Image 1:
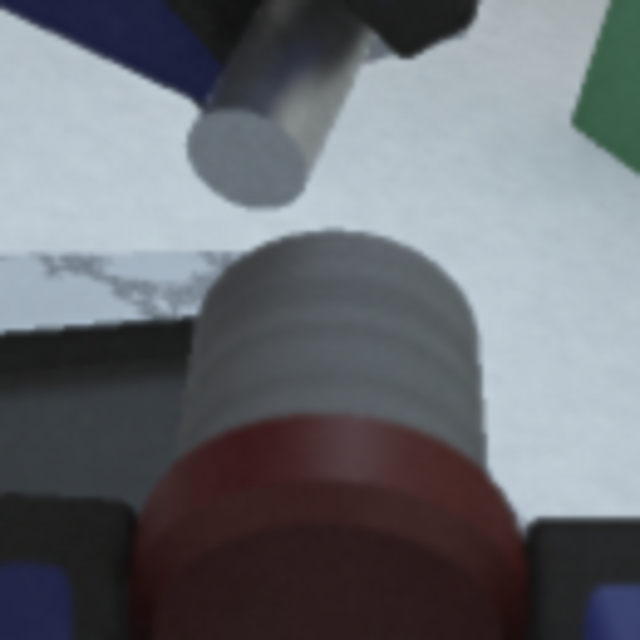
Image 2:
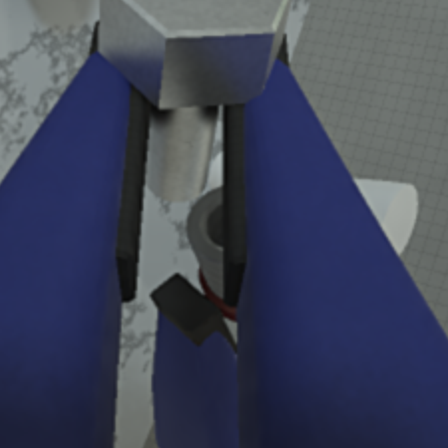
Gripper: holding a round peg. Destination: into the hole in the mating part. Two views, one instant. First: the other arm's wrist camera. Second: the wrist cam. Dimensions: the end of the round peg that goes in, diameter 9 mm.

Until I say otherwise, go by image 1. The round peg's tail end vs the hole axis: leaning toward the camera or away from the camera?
toward

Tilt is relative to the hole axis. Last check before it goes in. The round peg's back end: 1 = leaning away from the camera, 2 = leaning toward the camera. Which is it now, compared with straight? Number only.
2

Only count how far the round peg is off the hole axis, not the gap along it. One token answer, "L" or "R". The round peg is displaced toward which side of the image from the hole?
L

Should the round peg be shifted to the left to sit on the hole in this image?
No

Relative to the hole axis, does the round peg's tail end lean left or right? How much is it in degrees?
right, 14 deg

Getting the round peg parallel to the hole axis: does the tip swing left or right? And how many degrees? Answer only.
right, 14 deg
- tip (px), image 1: (246, 161)
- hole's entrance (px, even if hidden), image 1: (336, 342)
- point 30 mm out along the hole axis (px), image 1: (347, 89)
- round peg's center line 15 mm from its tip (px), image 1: (311, 34)
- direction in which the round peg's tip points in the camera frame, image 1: [-0.21, 0.62, -0.75]
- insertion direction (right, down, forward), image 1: [0.07, 0.52, -0.85]
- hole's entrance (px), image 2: (234, 221)
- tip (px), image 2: (175, 178)
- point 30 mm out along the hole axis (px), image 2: (197, 109)
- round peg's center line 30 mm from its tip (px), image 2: (196, 20)
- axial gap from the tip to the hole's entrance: 20.1 mm
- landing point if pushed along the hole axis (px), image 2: (203, 245)
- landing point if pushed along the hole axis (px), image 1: (223, 342)
